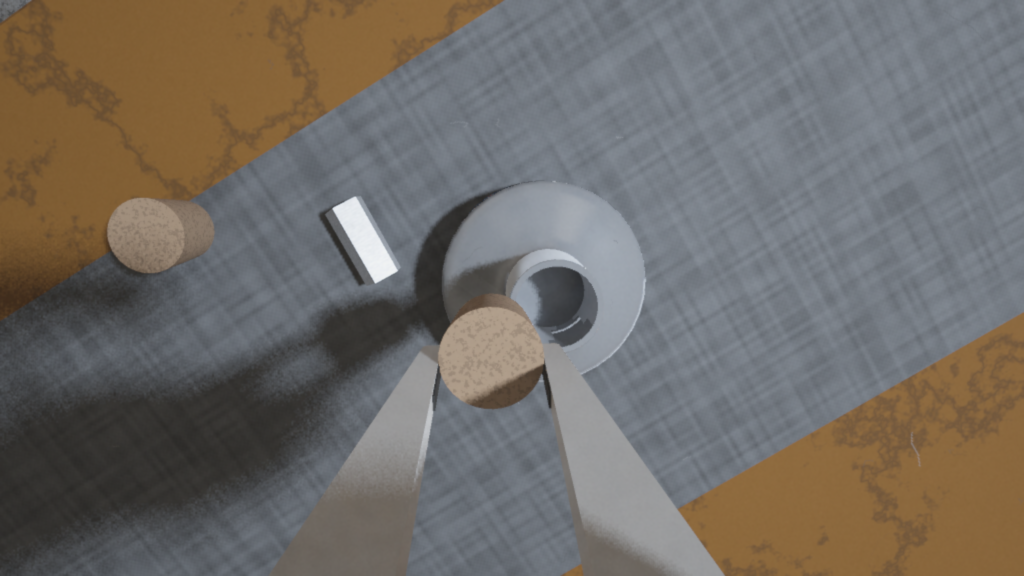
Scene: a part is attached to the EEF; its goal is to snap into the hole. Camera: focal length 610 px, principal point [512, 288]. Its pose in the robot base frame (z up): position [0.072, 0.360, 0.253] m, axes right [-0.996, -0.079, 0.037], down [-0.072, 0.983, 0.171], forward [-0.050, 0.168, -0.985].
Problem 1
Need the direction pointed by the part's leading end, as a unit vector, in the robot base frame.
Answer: [-0.01, 0.00, -1.00]
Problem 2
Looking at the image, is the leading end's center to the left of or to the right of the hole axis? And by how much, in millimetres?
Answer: 21.3 mm left
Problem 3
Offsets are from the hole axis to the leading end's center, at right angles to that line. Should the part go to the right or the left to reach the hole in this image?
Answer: The right
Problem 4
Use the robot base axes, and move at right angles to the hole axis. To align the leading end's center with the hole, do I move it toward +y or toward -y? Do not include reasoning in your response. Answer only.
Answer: -y
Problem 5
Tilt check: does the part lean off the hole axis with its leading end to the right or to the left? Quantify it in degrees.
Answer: 0°
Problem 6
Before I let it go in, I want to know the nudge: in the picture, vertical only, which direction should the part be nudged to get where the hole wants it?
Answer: Up
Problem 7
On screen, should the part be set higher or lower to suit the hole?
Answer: higher
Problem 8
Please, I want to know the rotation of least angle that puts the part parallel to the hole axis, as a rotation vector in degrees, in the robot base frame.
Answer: [0, 0, 0]
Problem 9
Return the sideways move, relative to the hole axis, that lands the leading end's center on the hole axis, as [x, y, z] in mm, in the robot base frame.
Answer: [-20.7, -8.1, 0.0]
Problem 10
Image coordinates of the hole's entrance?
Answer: [556, 307]
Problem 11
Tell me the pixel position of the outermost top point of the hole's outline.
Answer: [557, 266]
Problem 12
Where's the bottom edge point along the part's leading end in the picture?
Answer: [491, 370]
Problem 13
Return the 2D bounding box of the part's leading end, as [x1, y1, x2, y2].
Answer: [452, 293, 531, 370]
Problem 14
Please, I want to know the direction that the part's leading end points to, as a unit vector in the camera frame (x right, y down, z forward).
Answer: [-0.03, -0.17, 0.98]
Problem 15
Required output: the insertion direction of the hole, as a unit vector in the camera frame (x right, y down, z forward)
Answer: [-0.04, -0.17, 0.98]
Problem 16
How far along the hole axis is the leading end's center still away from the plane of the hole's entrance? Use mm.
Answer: Hard to tell when looking along the axis: roughly 0 to 15 mm. A side view would help.
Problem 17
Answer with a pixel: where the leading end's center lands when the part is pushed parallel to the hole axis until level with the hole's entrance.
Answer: [491, 327]
